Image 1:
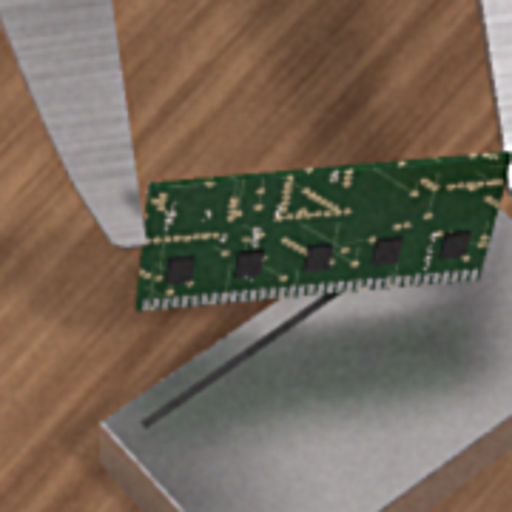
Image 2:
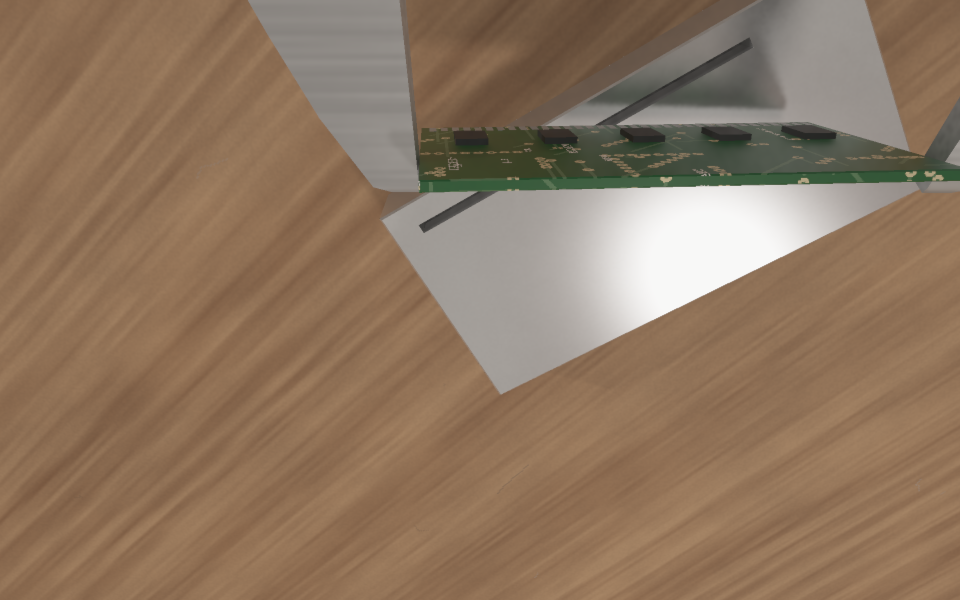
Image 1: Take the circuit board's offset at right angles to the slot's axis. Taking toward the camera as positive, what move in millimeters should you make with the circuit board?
5 mm
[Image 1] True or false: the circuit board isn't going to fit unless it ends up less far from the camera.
True
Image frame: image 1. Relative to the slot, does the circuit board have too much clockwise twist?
Yes.
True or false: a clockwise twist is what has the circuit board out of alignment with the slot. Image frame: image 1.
True
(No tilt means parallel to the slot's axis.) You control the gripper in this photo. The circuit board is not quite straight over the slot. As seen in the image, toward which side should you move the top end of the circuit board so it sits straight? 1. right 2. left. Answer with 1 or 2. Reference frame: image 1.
2
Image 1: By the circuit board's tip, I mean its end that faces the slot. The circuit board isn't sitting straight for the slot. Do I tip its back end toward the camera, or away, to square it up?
Toward
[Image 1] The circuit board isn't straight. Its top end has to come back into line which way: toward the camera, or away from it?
toward
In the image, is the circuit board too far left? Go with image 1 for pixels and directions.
No
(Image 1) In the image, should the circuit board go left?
Yes
